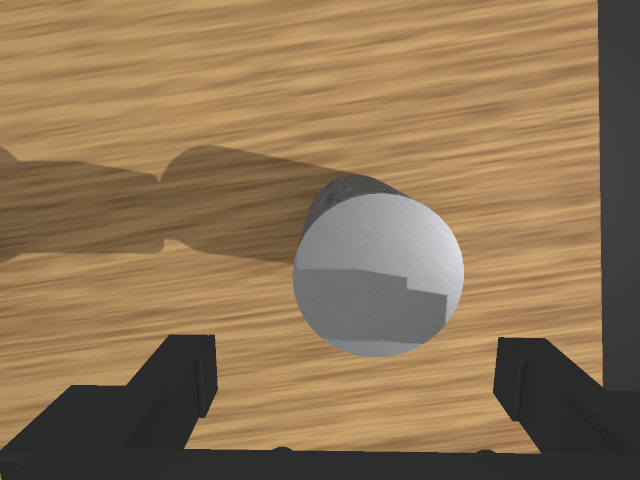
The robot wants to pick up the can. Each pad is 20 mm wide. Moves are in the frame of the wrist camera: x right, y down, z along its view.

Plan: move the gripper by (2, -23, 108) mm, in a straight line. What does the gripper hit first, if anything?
The can

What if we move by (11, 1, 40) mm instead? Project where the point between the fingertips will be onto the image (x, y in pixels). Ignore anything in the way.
(373, 337)
